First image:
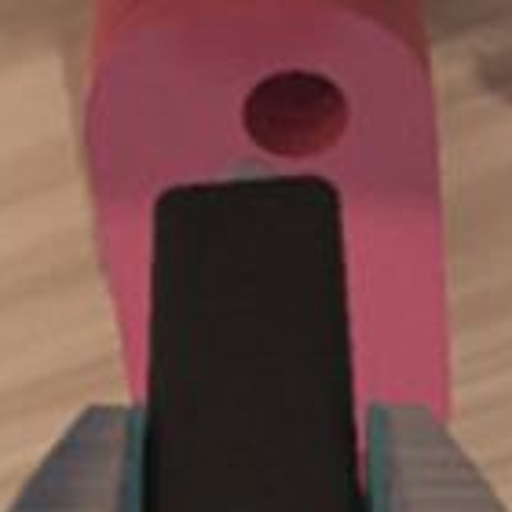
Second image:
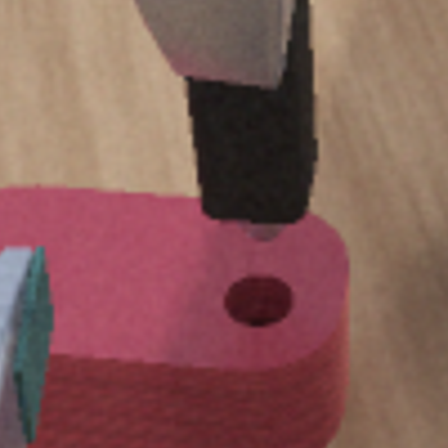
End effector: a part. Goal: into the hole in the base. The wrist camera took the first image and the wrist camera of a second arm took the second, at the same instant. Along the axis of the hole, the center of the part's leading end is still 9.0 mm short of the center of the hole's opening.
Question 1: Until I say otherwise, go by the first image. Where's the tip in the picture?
[250, 178]
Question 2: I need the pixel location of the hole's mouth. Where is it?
[295, 115]
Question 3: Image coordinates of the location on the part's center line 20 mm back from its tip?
[253, 345]
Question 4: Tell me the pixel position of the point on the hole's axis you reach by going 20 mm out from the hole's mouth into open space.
[299, 267]
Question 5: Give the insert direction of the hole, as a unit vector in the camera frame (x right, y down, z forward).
[0.00, -0.66, 0.75]
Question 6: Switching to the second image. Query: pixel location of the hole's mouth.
[259, 300]
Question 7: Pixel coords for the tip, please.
[264, 229]
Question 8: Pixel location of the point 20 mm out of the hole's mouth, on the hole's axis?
[250, 184]
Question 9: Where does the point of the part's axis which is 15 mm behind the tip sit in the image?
[256, 138]
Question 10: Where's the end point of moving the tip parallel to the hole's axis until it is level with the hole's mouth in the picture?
[267, 279]
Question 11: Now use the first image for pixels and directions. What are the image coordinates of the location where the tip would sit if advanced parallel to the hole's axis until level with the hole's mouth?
[250, 113]
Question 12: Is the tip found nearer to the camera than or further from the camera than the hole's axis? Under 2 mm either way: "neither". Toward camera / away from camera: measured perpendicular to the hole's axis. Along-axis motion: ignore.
neither
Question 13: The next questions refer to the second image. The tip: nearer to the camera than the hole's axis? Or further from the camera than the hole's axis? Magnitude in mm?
4 mm further
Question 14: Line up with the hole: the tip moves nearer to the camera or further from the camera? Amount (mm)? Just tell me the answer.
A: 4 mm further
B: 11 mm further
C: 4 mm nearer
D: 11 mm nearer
C
